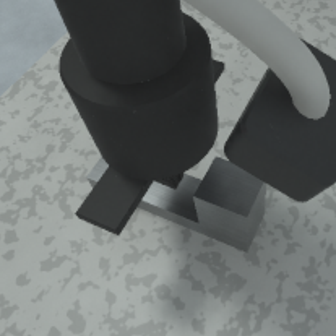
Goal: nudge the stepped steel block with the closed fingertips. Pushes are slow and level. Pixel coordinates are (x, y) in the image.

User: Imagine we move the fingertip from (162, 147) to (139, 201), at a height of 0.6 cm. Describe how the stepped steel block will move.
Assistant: It slides, and turns counterclockwise by about 30° (seen from above).
